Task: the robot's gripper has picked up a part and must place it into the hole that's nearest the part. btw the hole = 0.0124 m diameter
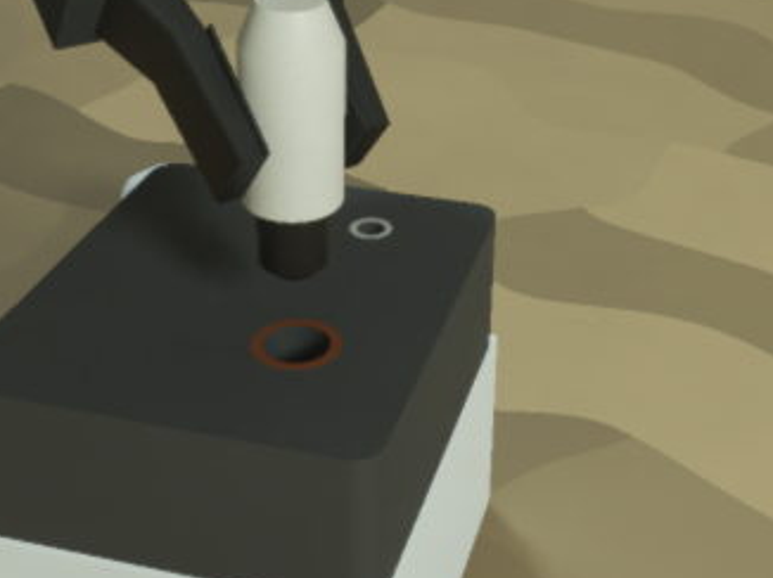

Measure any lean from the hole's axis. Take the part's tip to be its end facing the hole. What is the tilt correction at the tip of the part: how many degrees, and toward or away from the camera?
3° toward the camera
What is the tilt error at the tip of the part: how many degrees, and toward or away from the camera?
3° away from the camera
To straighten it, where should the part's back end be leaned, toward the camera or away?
It should be leaned away from the camera.
